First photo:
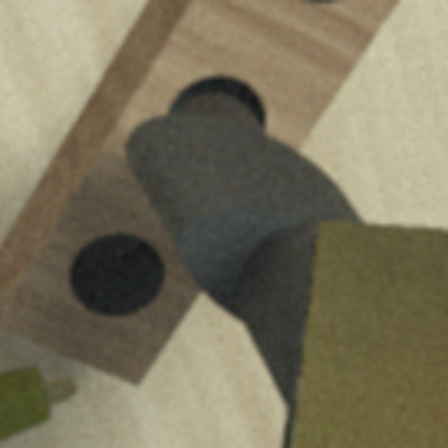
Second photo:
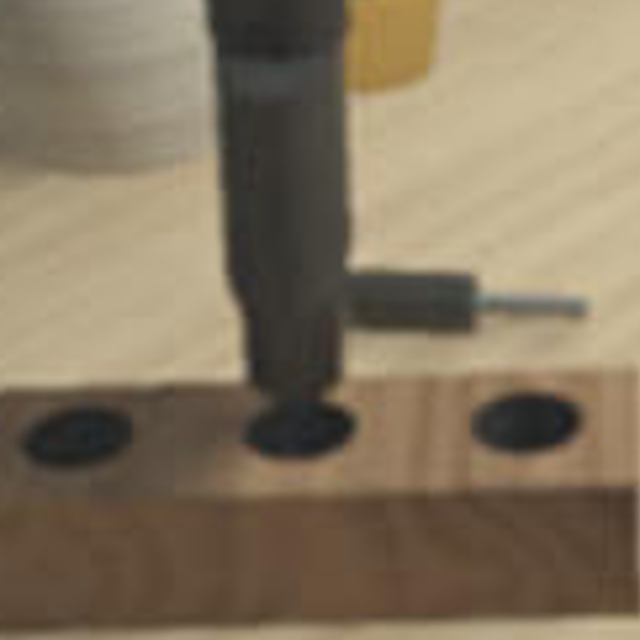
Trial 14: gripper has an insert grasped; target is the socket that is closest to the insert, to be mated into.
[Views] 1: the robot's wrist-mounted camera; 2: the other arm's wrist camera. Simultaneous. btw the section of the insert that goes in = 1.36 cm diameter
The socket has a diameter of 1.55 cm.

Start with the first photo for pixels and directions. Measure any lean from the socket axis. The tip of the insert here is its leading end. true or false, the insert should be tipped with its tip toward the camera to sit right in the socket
true
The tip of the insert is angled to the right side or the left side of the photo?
It is angled to the left side.
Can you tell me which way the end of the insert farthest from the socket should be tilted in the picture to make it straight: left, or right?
Left
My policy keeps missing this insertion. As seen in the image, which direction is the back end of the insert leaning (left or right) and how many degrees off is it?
Right, 6 degrees
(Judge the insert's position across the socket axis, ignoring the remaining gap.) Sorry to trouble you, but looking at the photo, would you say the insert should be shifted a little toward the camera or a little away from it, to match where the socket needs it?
away
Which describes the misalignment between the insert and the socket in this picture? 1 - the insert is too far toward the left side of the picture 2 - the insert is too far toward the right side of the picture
1
